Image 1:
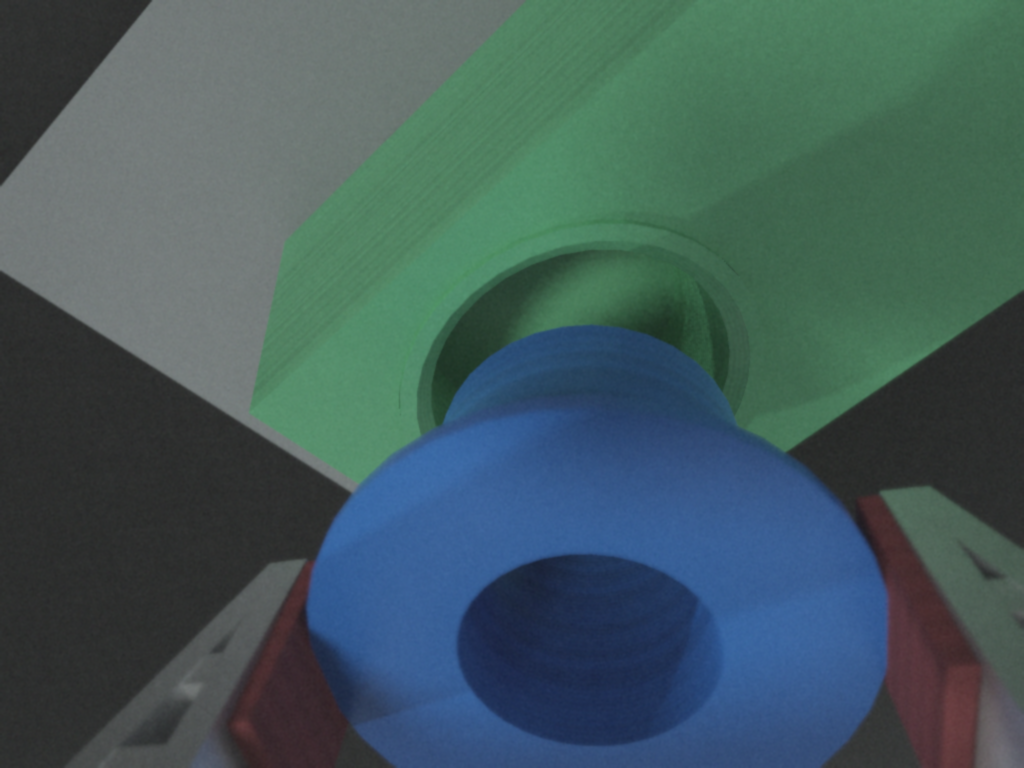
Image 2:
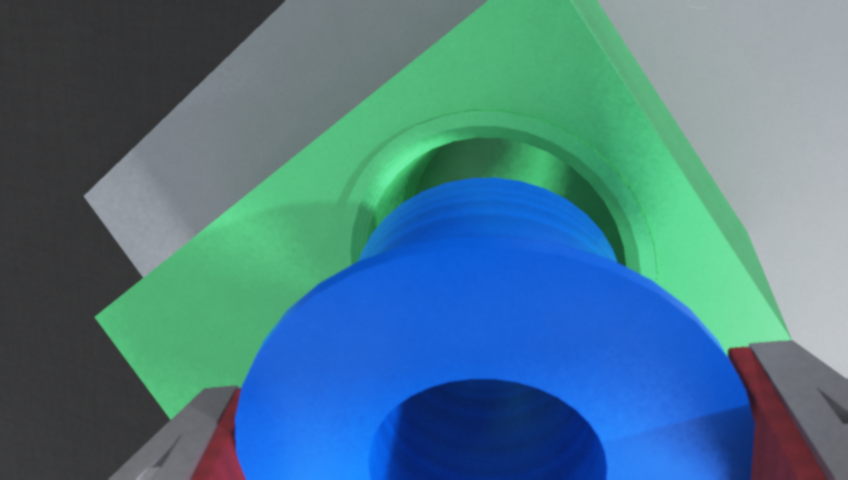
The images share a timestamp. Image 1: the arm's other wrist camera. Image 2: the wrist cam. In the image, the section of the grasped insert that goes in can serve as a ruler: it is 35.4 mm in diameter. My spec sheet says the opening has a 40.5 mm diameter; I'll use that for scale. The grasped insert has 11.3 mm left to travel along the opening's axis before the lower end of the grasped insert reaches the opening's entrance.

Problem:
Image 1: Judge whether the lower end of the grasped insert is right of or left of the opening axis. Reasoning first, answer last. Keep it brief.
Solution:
Leading end at (587, 462), opening at (587, 398)
Gap along the axis ≈ 11.3 mm
Pushed straight in, it lands at (566, 406)
Its miss has a component of 21.9 px left
Scale that way ≈ 7.63 px/mm
Offset = 21.9 / 7.63 = 2.9 mm
Answer: Left
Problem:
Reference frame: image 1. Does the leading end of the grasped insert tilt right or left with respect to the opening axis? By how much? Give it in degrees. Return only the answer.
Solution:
11° right
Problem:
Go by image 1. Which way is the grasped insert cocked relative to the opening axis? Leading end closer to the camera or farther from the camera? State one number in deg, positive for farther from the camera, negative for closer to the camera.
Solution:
12
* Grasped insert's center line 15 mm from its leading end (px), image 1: (587, 544)
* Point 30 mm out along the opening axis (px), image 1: (661, 576)
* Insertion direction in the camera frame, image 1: [-0.16, -0.57, 0.81]
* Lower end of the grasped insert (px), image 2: (485, 300)
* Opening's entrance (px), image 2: (485, 273)
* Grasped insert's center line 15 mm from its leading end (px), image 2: (485, 372)
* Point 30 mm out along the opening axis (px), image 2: (420, 369)
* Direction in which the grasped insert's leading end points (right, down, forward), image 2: [0.09, -0.46, 0.88]
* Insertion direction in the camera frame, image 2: [0.33, -0.30, 0.90]
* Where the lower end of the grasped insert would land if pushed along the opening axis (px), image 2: (503, 271)
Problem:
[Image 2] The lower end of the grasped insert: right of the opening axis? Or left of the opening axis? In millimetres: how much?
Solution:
2.8 mm right
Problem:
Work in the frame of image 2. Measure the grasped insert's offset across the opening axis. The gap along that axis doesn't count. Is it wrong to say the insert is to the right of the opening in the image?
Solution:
No
